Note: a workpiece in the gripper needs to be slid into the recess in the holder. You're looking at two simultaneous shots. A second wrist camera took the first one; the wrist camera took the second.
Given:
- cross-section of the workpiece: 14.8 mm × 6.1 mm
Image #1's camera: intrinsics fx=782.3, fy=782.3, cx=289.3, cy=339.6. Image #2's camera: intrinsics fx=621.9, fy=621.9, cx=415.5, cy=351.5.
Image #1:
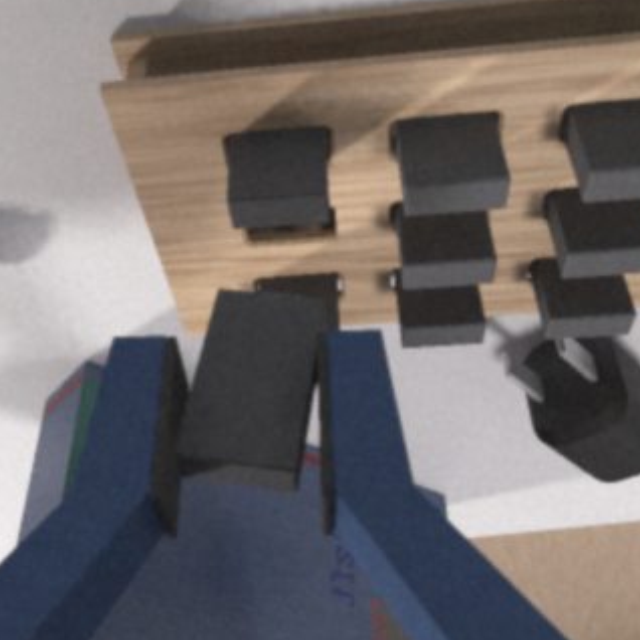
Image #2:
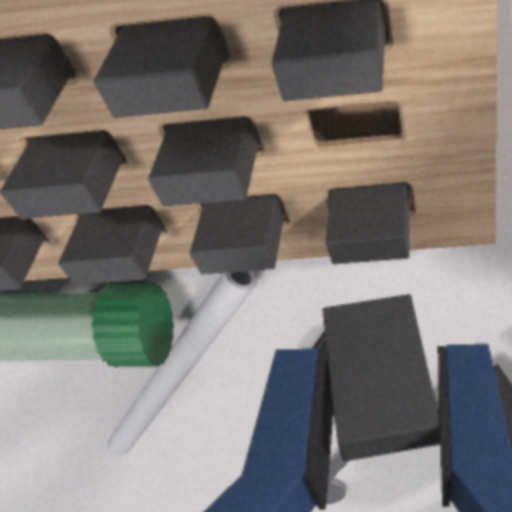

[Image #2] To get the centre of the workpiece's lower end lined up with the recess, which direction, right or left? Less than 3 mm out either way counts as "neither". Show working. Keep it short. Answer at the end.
Tip at (368, 310), recess at (354, 127)
Gap along the axis ≈ 29.2 mm
Pushed straight in, it lands at (374, 194)
Its miss has a component of 23.7 px right
Scale that way ≈ 5.45 px/mm
Offset = 23.7 / 5.45 = 4.3 mm
Answer: Left
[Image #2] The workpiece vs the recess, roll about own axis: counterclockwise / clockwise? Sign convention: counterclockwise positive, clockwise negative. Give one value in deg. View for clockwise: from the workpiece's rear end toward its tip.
-4
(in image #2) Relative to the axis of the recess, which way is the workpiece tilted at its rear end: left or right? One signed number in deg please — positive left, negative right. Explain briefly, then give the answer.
Tip at (368, 310)
20 mm back along its center line: (385, 412)
If it were straight, that would be at (363, 415)
The difference has a component of 22.4 px right
At about 6.77 px/mm, that's 22.4 / 6.77 = 3.3 mm
Its rear end leans asin(3.3 / 20) = 9° that way, so its tip points left
Answer: -9
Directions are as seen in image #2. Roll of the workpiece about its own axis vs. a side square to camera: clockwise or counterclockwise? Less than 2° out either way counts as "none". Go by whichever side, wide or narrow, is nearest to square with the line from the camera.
none
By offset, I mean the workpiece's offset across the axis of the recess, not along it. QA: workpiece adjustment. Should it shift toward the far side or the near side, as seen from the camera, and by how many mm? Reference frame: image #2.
Near side, 14.6 mm
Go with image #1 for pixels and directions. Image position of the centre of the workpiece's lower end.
(273, 305)
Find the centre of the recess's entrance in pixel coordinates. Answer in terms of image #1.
(290, 227)
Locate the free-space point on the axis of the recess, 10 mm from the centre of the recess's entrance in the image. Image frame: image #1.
(290, 270)
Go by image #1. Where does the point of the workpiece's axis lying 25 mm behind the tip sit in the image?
(236, 471)
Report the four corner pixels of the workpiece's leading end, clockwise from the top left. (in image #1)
(217, 286), (326, 297), (326, 325), (222, 313)
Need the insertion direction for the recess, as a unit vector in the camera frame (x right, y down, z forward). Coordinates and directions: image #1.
[-0.01, -0.81, 0.58]
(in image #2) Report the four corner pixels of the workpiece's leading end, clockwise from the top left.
(321, 306), (411, 291), (412, 315), (327, 329)
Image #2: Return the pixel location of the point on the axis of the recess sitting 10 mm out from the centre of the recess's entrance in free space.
(351, 163)
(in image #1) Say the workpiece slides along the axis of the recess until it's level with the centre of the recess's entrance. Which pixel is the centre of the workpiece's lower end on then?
(274, 160)
